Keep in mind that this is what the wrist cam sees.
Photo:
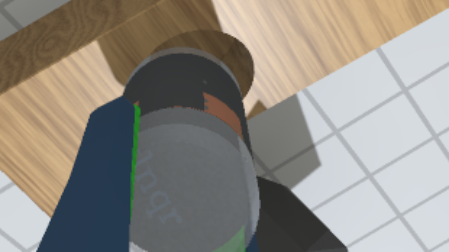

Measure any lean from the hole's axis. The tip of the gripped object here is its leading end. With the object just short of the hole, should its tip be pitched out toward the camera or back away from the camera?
Out toward the camera
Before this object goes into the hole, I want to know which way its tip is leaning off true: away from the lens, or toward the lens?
Away from the lens
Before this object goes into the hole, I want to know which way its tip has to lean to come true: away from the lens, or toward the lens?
Toward the lens
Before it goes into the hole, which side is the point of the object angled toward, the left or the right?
It's angled toward the right.
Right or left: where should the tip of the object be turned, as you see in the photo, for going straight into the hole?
left
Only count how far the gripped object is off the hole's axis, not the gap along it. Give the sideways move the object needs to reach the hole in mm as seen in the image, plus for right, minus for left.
+4.4 mm
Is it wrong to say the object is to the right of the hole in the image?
Yes
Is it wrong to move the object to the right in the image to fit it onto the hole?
No
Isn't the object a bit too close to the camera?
Yes
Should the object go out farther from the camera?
Yes
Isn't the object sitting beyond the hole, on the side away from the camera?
No
